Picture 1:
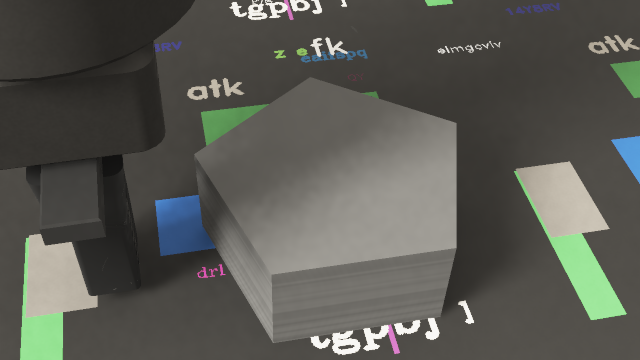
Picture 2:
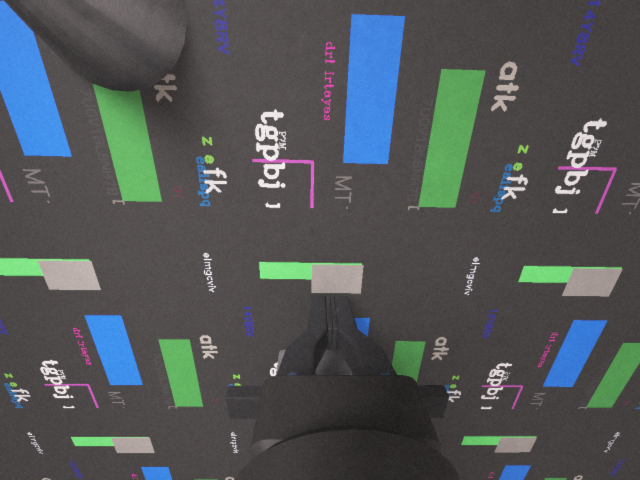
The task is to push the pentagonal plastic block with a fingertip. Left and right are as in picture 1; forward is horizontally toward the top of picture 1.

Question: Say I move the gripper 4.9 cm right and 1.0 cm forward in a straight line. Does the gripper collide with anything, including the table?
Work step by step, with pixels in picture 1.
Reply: Path of the gripper's tip: [113, 262] to [280, 238]
Height above the table: 0.5 cm to 0.5 cm
After 2.0 cm, a finger hits the pentagonal plastic block at [196, 158].
Answer: Yes.
